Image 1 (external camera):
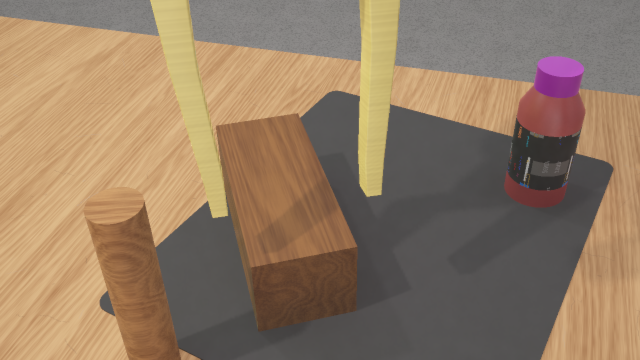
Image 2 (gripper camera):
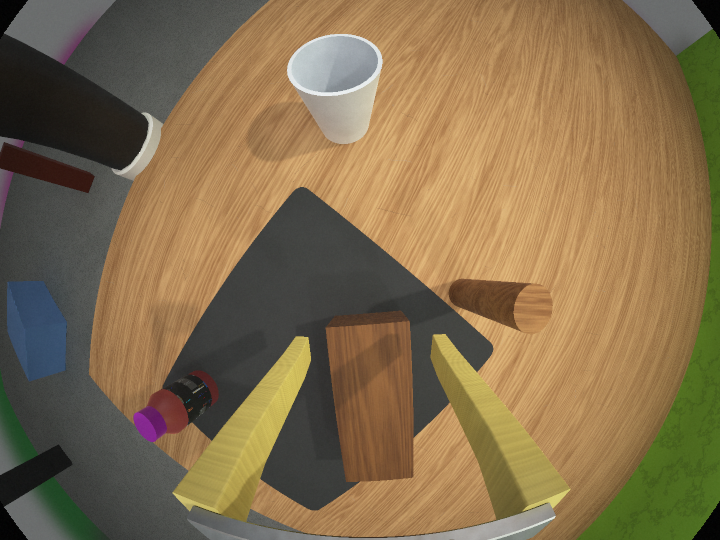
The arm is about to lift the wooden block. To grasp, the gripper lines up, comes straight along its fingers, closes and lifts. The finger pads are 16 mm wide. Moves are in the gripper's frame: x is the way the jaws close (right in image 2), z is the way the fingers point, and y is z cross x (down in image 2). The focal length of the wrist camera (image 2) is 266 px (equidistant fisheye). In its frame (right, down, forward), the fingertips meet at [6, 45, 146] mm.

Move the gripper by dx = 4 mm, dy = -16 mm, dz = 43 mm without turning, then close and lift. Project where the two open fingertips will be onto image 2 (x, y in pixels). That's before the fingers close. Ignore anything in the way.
[325, 297] and [425, 295]

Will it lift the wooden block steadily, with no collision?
No.

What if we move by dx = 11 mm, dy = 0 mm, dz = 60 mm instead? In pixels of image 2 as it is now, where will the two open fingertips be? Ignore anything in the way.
[339, 309] and [428, 306]

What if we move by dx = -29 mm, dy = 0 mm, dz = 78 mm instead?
[295, 300] and [377, 300]
